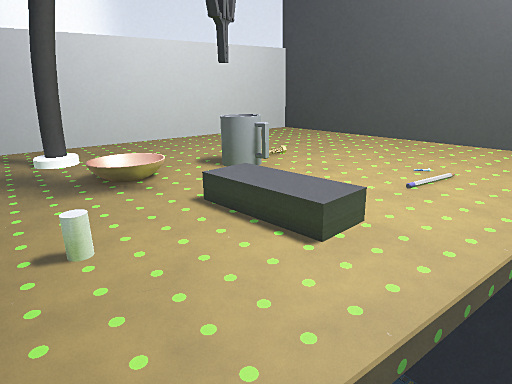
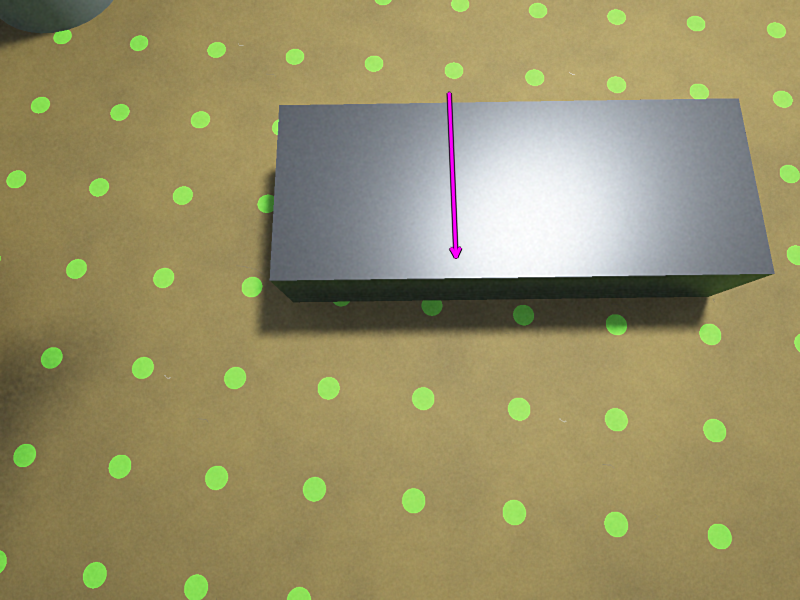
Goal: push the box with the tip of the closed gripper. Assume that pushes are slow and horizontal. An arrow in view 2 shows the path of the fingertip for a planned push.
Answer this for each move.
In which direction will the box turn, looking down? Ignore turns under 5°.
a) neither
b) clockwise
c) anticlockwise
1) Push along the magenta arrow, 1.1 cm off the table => c
